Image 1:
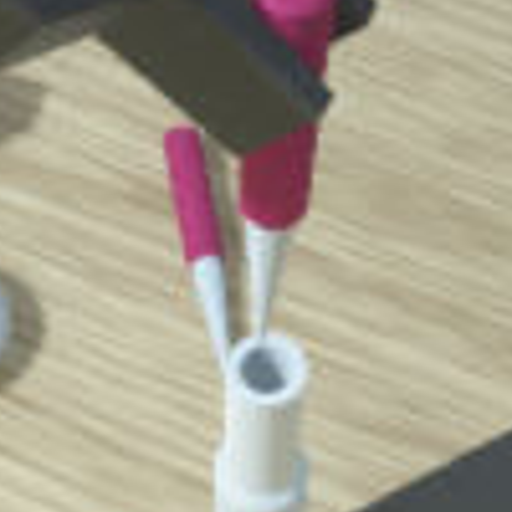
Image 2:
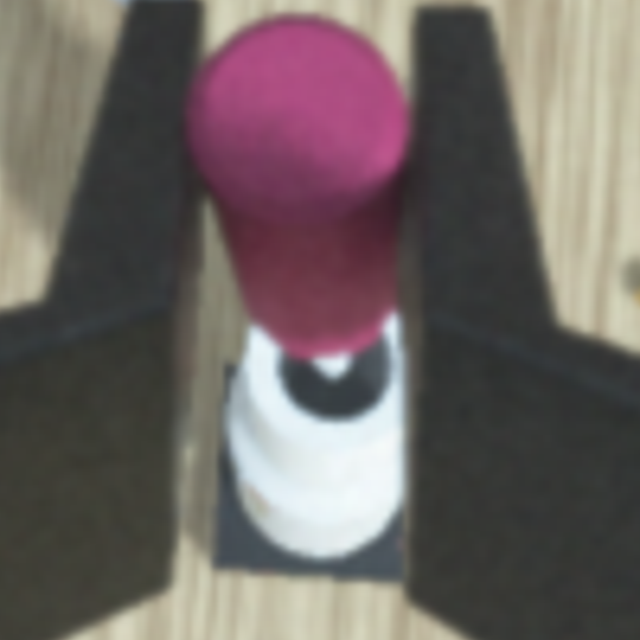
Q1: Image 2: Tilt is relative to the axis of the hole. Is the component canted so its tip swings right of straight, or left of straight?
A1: Right
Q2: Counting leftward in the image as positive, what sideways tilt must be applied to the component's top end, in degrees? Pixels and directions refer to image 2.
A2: -2°
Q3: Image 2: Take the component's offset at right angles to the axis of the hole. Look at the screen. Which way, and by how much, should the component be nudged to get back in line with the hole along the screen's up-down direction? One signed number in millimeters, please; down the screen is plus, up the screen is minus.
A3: -1.4 mm
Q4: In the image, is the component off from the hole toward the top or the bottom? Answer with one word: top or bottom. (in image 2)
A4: bottom
